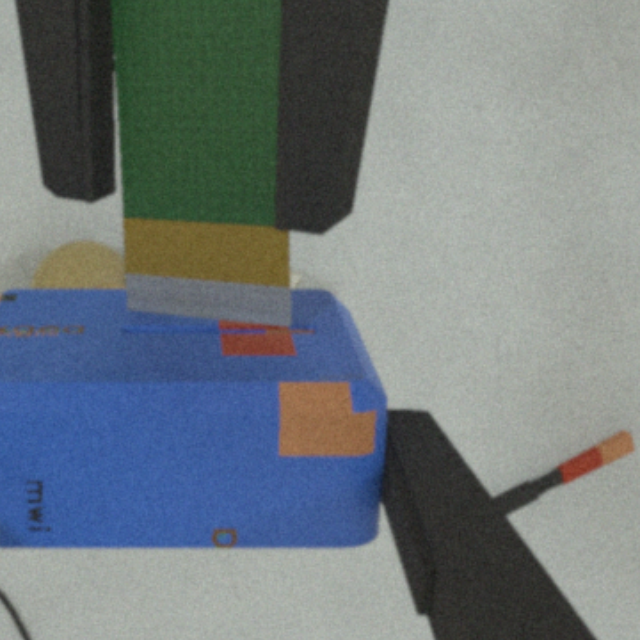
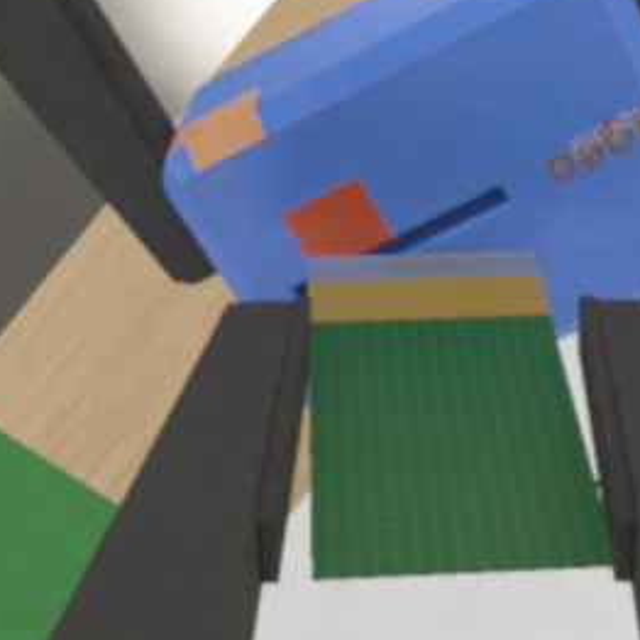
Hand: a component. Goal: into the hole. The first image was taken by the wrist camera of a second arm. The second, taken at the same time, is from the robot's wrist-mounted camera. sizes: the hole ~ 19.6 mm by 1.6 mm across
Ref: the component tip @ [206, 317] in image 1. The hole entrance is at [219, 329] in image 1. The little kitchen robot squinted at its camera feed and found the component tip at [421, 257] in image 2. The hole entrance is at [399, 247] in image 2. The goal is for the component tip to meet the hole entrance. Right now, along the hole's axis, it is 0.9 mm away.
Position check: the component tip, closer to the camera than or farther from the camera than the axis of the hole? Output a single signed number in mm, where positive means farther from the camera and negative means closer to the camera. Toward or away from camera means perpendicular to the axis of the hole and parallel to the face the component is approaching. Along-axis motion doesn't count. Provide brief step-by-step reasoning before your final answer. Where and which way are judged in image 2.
Image 2: tip at [421, 257], hole at [399, 247]
Image 1: tip at [206, 317], hole at [219, 329]
Let g be the gap along the axis, d the offset away from image 2's camera, and s the offset to the right in image 2
s ≈ 1.8 mm
In image 2 it looks 0.8 mm out along the axis: 0.45 g + 0.9 d - 0.01 s = 0.8
In image 1 it looks 1.2 mm out along the axis: 0.94 g + 0.31 d + 0.16 s = 1.2
Solving: g = 0.8 mm, d = 0.5 mm
Final answer: +0.5
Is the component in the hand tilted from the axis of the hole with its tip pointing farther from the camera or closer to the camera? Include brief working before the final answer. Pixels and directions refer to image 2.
If it were straight, the component would be seen about 27° from end-on
It's seen about 30° from end-on
Its tail end leans 30 - 27 = 3° farther from the camera, so its tip points closer to the camera
Final answer: closer
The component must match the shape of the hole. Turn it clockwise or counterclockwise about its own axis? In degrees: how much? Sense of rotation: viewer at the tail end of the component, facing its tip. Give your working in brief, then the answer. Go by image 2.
Across its tip, its midline runs from [309, 260] to [531, 253]
Matched to the hole, that would run from [324, 306] to [519, 206]
So it's rolled about 29° clockwise
Final answer: counterclockwise, 29°
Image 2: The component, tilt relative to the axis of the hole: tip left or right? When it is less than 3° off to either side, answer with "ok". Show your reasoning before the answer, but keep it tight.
Tip at [421, 257]
30 mm back along its center line: [452, 483]
If it were straight, that would be at [418, 466]
The difference has a component of 35.1 px right
At about 15.35 px/mm, that's 35.1 / 15.35 = 2.3 mm
Its tail end leans asin(2.3 / 30) = 4° that way, so its tip points left
Final answer: left
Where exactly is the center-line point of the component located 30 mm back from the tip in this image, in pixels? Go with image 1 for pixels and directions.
[195, 20]
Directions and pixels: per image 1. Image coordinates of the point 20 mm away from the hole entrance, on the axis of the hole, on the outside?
[222, 136]
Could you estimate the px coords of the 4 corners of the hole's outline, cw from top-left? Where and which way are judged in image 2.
[291, 289], [500, 187], [509, 203], [301, 304]
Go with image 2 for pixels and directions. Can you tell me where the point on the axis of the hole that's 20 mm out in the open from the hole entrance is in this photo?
[394, 373]
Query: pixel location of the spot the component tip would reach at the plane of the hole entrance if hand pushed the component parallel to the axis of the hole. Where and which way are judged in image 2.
[421, 252]
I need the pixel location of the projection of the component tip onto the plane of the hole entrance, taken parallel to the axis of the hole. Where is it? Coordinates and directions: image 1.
[206, 325]
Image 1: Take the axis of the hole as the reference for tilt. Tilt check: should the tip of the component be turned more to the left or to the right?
left
